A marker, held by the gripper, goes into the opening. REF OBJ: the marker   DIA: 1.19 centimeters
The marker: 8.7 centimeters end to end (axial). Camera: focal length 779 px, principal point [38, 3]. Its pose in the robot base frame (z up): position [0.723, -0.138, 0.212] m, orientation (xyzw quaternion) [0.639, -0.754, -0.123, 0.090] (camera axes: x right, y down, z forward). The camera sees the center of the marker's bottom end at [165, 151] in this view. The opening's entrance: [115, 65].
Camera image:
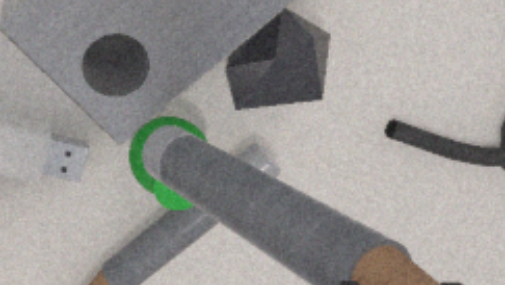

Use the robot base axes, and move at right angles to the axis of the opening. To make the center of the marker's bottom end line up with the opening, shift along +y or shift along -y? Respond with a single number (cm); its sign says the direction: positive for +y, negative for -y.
0.8
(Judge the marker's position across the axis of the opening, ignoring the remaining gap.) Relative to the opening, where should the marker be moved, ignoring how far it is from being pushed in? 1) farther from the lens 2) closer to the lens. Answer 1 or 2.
2
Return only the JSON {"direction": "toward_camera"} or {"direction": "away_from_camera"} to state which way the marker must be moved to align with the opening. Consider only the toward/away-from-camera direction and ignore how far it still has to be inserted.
{"direction": "toward_camera"}
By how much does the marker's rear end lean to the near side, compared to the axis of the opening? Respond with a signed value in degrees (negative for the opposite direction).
5
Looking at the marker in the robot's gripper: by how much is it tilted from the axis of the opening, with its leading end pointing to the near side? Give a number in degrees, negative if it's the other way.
-5
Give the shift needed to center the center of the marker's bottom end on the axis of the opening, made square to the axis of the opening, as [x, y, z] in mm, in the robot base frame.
[19.9, 7.7, 0.0]
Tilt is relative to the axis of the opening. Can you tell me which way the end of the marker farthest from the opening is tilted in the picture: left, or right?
Right
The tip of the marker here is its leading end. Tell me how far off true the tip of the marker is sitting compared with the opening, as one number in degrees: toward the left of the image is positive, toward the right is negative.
23°
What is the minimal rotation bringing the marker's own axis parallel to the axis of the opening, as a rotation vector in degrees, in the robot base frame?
[-22, -7, 0]
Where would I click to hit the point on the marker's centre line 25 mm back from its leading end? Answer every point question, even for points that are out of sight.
[230, 190]
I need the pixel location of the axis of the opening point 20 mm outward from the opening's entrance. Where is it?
[123, 106]
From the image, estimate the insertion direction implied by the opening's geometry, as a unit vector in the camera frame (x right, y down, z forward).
[0.02, -0.30, 0.95]
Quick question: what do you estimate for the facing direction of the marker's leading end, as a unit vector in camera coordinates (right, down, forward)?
[-0.33, -0.11, 0.94]
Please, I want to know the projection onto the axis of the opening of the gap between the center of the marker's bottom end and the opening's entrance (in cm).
0.3
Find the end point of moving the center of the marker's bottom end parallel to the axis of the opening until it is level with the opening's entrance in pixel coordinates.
[163, 144]
